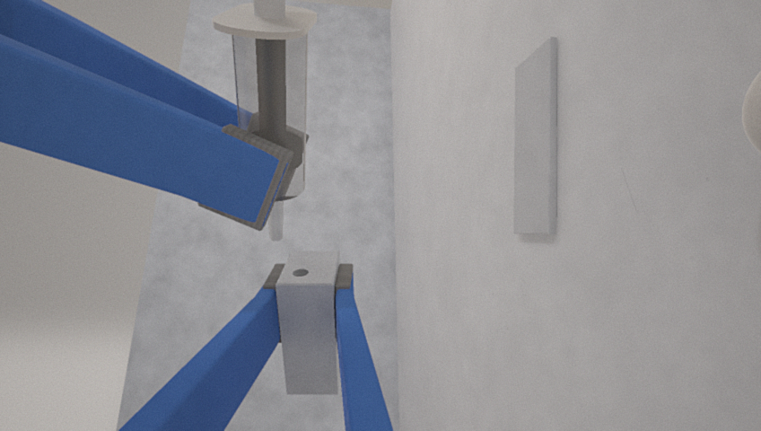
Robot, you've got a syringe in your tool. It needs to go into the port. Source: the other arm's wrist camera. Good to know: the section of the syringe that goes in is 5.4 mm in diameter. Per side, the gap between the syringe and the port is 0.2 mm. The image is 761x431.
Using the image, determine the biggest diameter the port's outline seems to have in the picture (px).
16
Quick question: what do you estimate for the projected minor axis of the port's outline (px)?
8
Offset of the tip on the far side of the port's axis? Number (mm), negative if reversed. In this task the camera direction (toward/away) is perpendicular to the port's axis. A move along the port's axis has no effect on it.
-1.3
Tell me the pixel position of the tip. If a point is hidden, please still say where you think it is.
[276, 237]
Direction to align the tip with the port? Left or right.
Right
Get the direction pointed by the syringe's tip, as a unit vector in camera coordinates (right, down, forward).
[-0.12, 0.82, 0.56]
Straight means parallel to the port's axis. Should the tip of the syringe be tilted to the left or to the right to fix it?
The tip should be tilted to the right.
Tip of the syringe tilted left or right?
Left
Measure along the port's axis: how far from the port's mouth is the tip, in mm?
15.3 mm
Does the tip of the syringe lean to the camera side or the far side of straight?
It leans to the far side, by 14.3°.
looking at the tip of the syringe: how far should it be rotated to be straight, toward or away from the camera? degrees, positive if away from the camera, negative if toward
-14.3°
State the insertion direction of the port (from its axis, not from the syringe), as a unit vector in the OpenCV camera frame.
[0.00, 0.93, 0.36]
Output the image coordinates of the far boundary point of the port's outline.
[300, 269]
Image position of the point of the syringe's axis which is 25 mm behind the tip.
[274, 172]
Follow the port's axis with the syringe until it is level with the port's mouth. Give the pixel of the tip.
[280, 276]
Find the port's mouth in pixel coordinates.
[300, 272]
